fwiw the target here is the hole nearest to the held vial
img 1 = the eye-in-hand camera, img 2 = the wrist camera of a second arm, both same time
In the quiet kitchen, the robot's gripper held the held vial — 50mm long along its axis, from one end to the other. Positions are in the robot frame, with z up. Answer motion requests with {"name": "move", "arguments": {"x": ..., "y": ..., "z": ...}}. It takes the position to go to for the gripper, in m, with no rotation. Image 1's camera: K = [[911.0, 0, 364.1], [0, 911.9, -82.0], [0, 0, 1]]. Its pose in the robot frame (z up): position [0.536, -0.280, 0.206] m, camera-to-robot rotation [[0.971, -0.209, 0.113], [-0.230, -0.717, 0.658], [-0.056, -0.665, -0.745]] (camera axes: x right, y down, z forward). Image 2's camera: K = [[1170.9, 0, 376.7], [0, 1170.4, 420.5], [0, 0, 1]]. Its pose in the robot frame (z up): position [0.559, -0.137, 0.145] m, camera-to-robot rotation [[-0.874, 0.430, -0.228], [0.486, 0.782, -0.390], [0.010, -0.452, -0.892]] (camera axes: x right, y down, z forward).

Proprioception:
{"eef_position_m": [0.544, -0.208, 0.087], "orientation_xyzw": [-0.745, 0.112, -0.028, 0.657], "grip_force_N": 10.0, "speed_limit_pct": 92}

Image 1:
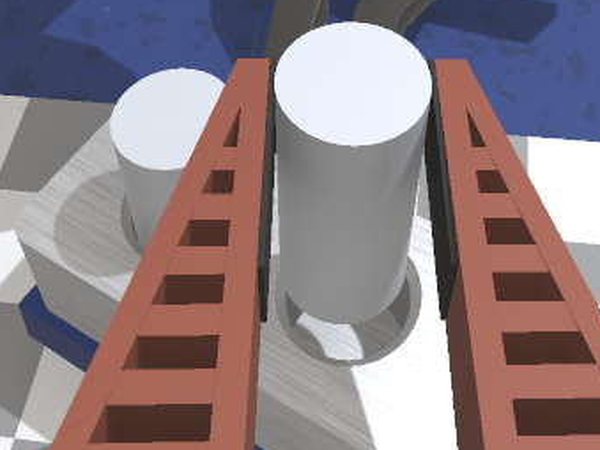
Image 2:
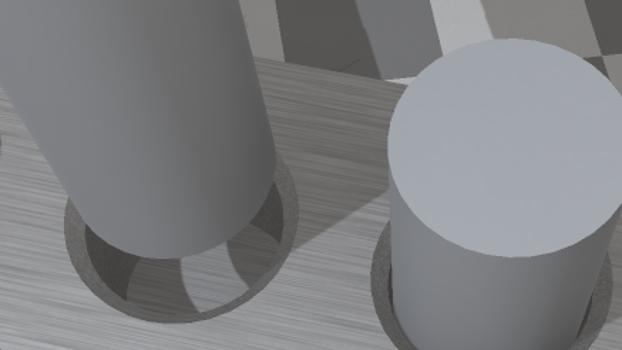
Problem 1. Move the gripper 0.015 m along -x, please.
{"name": "move", "arguments": {"x": 0.529, "y": -0.208, "z": 0.087}}

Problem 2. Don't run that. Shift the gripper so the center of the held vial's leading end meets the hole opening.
{"name": "move", "arguments": {"x": 0.544, "y": -0.209, "z": 0.078}}
